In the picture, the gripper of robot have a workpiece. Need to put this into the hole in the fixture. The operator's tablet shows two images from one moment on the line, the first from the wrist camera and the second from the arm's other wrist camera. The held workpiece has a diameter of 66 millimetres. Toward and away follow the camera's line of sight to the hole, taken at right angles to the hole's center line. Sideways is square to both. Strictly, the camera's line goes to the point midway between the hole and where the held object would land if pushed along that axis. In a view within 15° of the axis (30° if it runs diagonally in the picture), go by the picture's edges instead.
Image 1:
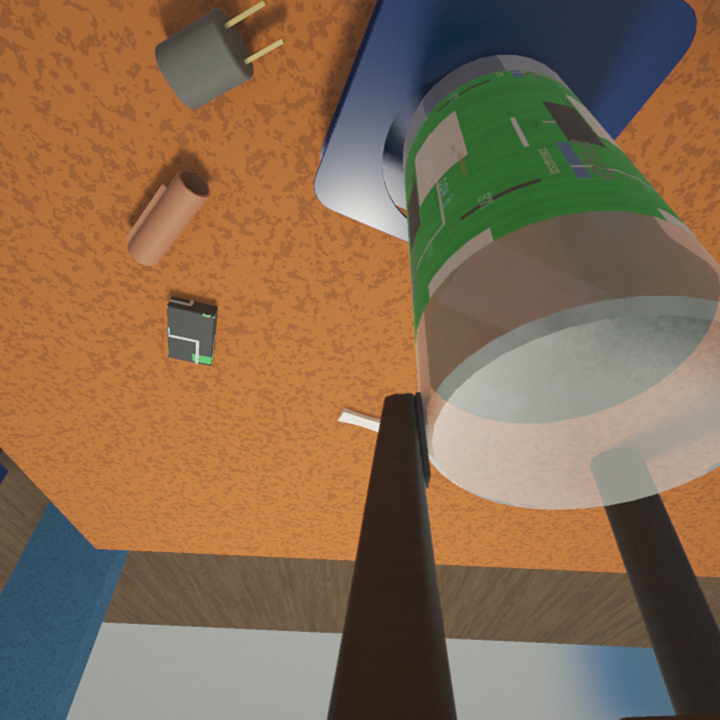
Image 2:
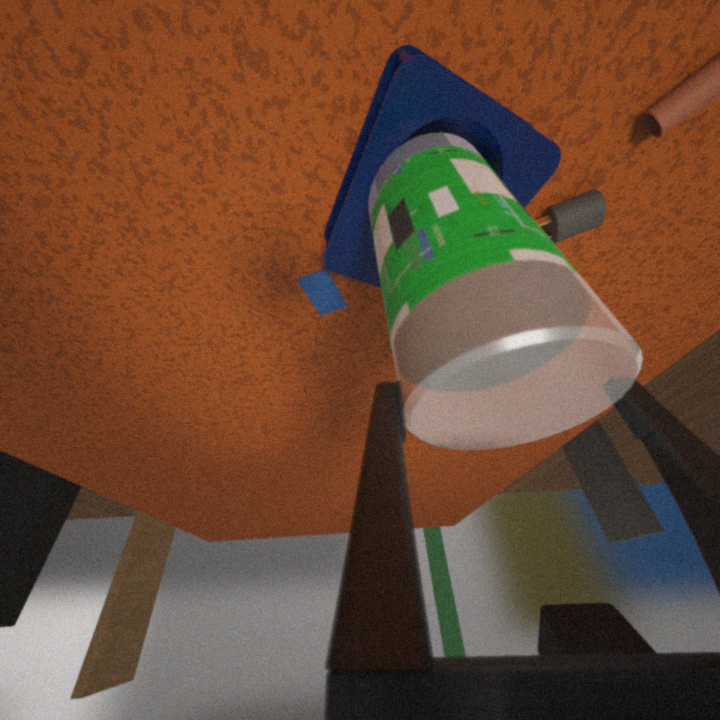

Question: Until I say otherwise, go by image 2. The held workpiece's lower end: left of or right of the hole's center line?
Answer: Left
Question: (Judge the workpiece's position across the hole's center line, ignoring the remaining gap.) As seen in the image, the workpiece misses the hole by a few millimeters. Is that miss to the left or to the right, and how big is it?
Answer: To the left, 9 mm
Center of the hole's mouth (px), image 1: (466, 162)
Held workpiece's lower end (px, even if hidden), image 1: (487, 150)
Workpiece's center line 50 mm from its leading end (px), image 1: (510, 214)
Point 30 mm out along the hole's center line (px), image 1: (476, 198)
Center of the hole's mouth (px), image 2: (440, 191)
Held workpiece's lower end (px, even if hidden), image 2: (425, 200)
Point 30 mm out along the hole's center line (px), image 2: (453, 217)
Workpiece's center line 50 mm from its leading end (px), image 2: (446, 249)
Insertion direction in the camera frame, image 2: [-0.06, -0.78, 0.62]
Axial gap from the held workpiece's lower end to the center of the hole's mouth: 0 mm
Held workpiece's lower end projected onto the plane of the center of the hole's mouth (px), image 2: (425, 200)
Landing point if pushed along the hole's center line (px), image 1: (487, 150)
